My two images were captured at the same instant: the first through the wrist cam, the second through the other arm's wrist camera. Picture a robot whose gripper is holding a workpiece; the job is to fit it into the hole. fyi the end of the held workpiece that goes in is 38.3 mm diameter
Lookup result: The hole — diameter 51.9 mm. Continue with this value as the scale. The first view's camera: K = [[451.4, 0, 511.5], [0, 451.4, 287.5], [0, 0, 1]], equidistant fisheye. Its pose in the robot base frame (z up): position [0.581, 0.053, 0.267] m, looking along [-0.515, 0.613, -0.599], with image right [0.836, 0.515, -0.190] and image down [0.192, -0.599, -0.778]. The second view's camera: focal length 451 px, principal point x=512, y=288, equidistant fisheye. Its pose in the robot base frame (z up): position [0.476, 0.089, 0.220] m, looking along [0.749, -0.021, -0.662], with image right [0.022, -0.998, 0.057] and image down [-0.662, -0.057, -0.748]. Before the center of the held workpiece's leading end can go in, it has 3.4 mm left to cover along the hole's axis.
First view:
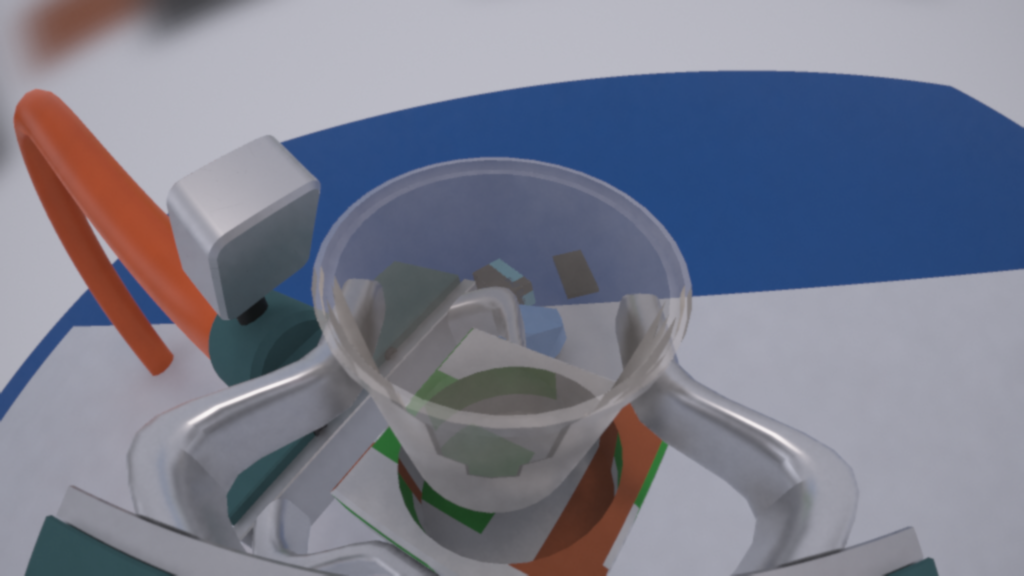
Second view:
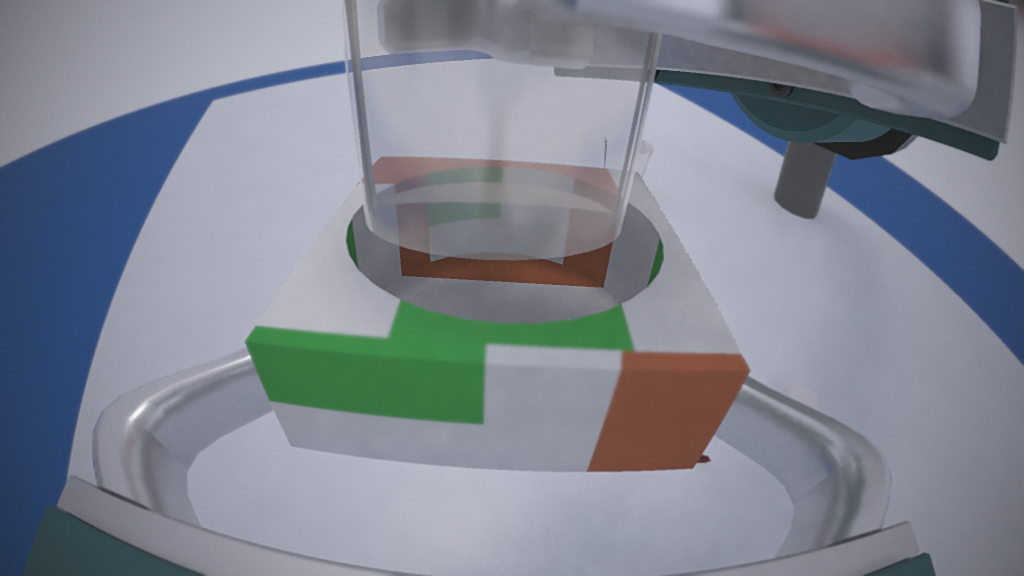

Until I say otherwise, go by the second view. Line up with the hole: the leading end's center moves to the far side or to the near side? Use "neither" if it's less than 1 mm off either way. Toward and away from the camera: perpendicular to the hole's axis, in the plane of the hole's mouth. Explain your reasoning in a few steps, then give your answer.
The second view: leading end at x=494, y=213, hole at x=506, y=221
The first view: leading end at x=493, y=432, hole at x=507, y=454
Let g be the gap along the axis, d the offset away from the second view's camera, and s the offset to the right in the second view
s ≈ -2.0 mm
In the second view it looks 1.1 mm out along the axis: 0.89 g + 0.45 d + 0.01 s = 1.1
In the first view it looks 5.6 mm out along the axis: 0.48 g - 0.59 d - 0.65 s = 5.6
Solving: g = 3.5 mm, d = -4.4 mm
Final answer: far side
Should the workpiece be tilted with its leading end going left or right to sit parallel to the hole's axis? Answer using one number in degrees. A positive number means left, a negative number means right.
1
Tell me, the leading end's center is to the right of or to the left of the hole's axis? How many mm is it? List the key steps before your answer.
Leading end at x=494, y=213, hole at x=506, y=221
Gap along the axis ≈ 3.4 mm
Pushed straight in, it lands at x=493, y=233
Its miss has a component of 12.7 px left
Scale that way ≈ 6.28 px/mm
Offset = 12.7 / 6.28 = 2.0 mm
Final answer: left, 2.0 mm
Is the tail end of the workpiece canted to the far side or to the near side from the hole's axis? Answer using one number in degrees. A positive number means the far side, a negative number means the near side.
10
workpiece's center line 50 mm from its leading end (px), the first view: x=503, y=271
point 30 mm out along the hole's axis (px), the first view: x=489, y=374
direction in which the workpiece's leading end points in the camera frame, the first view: [-0.06, 0.70, 0.71]
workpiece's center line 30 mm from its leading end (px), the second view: x=502, y=12
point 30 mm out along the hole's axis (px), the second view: x=518, y=33
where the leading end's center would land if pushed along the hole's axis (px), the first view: x=495, y=439
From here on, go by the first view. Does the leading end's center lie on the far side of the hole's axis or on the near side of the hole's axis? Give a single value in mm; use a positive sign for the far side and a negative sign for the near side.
4.5
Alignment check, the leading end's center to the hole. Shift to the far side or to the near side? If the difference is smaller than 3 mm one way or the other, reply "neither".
near side
